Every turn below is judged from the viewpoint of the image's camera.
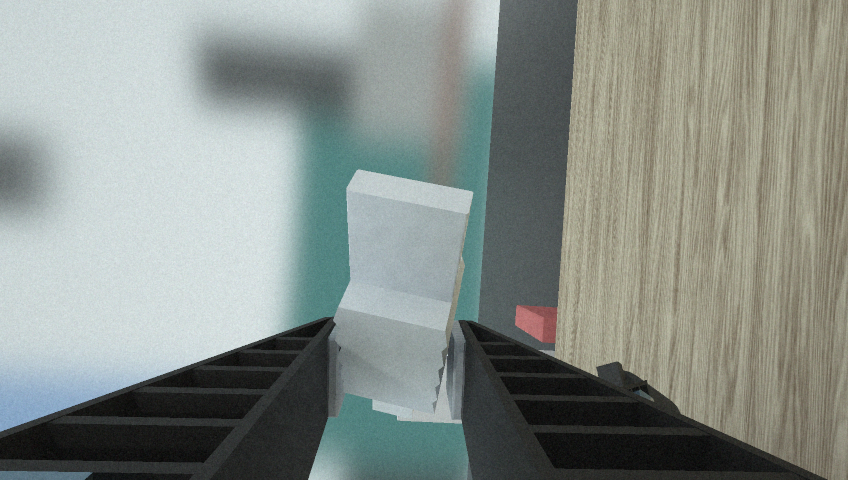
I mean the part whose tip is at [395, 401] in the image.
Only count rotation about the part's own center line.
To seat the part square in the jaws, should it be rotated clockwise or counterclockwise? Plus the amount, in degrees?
counterclockwise, 12°
